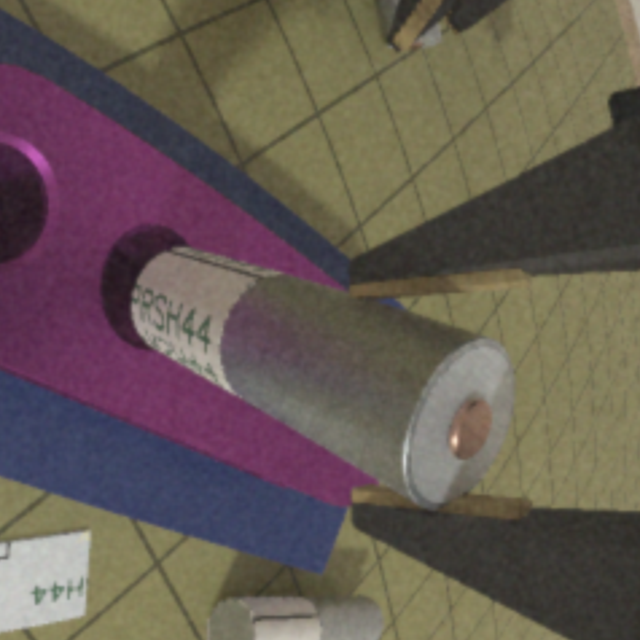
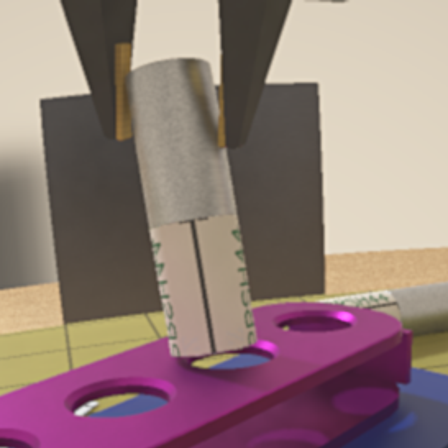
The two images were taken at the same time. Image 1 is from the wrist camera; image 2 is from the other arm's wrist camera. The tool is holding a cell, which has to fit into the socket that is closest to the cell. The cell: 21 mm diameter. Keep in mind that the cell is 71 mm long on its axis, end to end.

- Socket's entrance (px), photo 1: (153, 287)
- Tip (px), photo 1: (179, 300)
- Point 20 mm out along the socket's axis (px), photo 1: (222, 290)
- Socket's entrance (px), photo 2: (230, 352)
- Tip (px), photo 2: (214, 349)
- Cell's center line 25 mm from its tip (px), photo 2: (197, 247)
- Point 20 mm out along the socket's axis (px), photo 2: (226, 273)
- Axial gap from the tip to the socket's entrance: 2.2 mm
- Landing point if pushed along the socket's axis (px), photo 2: (214, 357)
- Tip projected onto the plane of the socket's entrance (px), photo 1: (172, 300)

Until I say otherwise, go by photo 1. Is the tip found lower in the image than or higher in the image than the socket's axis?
Lower

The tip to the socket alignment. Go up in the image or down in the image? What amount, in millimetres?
2.4 mm up

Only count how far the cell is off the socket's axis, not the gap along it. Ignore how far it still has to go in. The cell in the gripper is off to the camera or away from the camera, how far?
Away from the camera, 4.8 mm.

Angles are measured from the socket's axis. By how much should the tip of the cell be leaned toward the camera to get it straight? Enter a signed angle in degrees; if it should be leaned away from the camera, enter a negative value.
8°

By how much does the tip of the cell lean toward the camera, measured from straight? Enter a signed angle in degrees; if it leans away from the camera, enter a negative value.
-8°

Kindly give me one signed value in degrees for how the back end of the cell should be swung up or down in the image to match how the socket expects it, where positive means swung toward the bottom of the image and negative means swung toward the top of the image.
-9°

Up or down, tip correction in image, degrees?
Down 9°

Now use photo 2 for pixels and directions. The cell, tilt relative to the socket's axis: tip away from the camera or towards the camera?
Towards

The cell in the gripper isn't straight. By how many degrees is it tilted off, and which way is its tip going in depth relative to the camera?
11°, tip toward the camera
